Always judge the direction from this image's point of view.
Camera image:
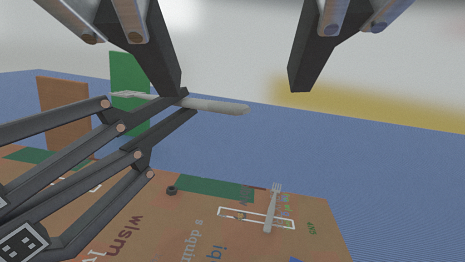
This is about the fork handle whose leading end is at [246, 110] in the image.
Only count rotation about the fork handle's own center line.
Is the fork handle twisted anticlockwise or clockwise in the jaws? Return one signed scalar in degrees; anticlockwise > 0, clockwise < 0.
-18
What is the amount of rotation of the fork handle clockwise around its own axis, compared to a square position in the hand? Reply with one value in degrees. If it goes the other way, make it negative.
+18
